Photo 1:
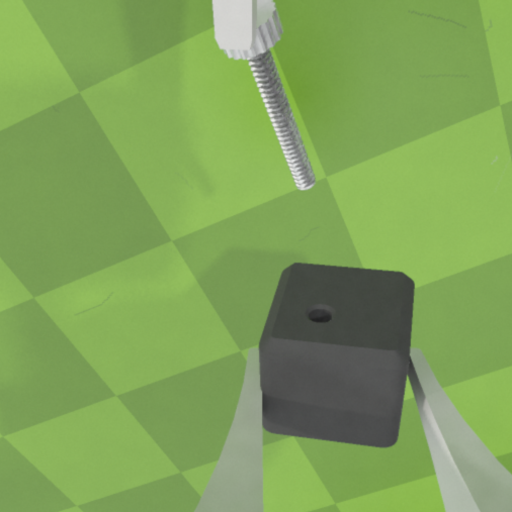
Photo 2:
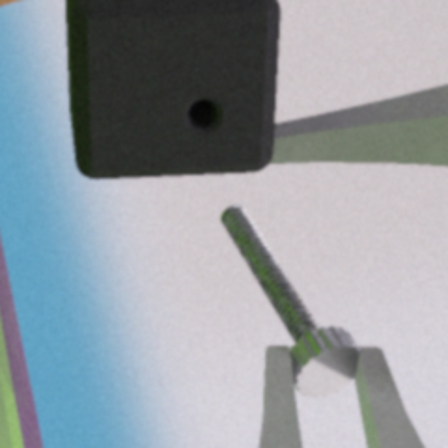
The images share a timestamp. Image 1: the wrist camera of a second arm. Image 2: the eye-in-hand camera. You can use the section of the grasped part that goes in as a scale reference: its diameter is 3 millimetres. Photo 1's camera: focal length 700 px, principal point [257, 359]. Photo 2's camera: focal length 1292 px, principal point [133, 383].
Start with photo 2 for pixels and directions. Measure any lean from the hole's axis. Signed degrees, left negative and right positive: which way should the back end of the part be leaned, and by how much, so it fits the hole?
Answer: -9°

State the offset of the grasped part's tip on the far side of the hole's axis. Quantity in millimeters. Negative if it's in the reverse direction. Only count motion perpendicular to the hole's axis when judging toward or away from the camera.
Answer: 2

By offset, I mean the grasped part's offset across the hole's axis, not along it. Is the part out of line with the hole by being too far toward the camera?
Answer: No

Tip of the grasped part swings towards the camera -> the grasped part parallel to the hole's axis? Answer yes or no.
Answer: No

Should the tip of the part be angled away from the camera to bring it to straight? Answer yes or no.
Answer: yes
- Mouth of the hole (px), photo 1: [320, 313]
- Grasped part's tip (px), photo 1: [306, 183]
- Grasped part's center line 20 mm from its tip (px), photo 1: [258, 54]
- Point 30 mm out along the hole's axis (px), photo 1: [326, 131]
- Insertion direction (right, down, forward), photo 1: [0.03, 0.75, 0.66]
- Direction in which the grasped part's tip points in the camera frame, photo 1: [0.33, 0.56, 0.76]
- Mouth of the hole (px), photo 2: [203, 115]
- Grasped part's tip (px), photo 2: [232, 214]
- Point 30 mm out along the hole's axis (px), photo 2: [241, 223]
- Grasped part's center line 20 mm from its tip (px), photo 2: [309, 339]
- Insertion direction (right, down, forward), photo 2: [-0.08, -0.54, 0.84]
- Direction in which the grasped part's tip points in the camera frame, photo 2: [-0.34, -0.70, 0.63]
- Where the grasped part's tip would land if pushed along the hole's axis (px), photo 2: [205, 135]
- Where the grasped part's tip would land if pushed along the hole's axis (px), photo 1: [304, 312]

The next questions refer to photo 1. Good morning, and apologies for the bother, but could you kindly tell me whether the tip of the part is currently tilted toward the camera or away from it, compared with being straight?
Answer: Away

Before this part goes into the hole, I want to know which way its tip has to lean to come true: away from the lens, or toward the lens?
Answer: Toward the lens

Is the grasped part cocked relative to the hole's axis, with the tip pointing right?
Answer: Yes
